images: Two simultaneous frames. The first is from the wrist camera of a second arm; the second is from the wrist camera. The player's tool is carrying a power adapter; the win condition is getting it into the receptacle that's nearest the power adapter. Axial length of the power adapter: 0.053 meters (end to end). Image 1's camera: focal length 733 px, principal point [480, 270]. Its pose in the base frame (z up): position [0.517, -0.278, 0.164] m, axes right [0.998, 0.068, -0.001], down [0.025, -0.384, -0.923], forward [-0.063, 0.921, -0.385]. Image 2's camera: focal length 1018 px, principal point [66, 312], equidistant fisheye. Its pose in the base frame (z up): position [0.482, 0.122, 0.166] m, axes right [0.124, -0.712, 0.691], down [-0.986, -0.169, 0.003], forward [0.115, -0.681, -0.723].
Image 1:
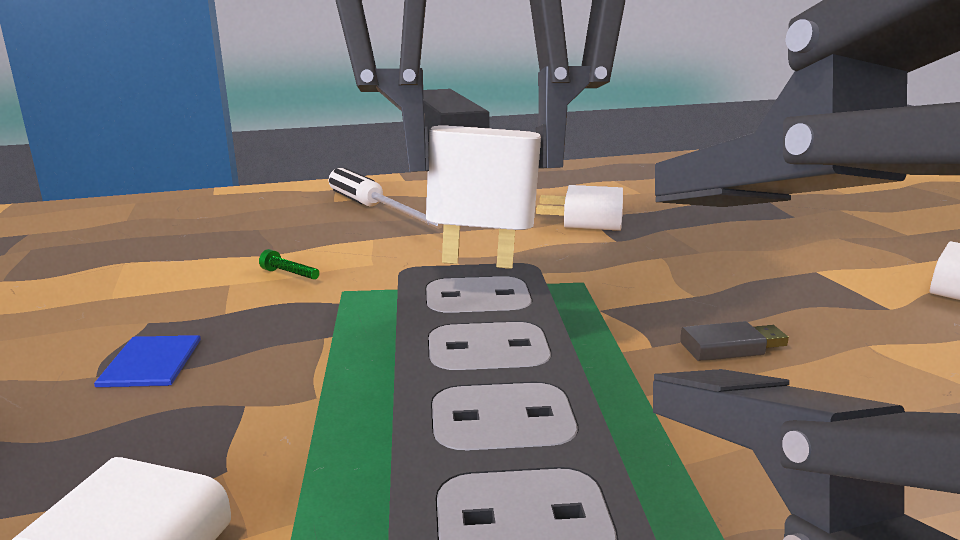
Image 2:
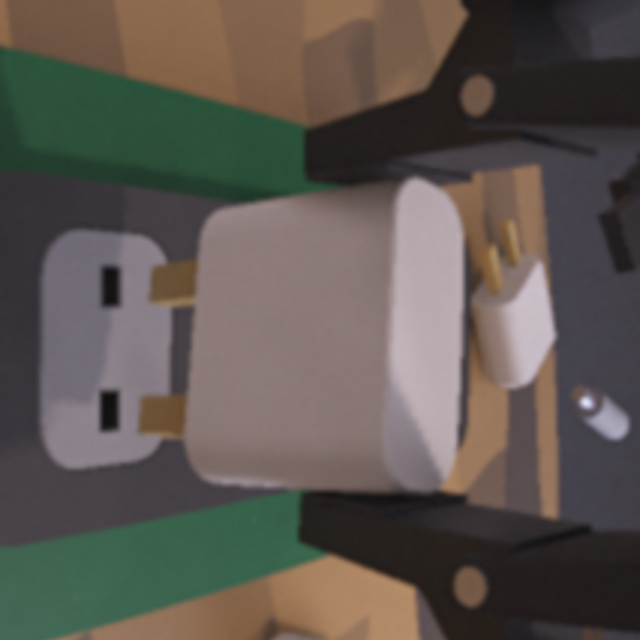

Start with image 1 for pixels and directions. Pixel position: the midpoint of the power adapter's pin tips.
[477, 264]
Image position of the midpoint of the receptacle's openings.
[477, 293]
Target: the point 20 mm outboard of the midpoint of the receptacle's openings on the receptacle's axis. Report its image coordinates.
[477, 247]
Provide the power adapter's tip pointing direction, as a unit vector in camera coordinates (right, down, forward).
[-0.06, 0.95, 0.31]
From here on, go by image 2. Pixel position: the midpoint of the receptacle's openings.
[110, 348]
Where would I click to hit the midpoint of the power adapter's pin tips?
[151, 350]
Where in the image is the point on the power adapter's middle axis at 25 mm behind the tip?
[266, 344]
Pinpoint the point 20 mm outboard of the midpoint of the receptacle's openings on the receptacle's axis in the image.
[198, 351]
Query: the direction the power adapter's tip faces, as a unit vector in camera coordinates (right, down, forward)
[-0.64, 0.07, 0.77]
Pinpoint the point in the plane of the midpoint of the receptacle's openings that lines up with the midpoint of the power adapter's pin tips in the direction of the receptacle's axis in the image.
[102, 349]
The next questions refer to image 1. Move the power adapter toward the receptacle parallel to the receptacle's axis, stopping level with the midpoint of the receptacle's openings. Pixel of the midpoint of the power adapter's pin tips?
[477, 290]
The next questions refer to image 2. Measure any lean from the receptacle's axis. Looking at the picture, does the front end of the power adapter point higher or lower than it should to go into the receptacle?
lower
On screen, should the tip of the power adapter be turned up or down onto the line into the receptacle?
up
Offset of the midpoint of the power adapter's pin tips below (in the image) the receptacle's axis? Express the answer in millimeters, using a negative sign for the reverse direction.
0
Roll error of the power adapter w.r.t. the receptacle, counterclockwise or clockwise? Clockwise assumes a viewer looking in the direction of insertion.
Clockwise
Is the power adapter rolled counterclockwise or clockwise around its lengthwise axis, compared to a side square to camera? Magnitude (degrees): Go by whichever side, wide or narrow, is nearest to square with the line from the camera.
11° clockwise
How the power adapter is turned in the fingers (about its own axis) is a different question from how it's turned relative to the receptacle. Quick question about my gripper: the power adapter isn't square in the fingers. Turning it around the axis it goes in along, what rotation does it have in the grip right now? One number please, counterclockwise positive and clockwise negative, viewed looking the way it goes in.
-10°
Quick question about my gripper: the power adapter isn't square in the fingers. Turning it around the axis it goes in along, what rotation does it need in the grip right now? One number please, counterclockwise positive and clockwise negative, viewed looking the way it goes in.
10°
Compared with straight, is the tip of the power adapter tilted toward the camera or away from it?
The tip is tilted 4° away from the camera.
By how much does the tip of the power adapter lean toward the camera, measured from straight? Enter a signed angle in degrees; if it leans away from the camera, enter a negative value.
-4°
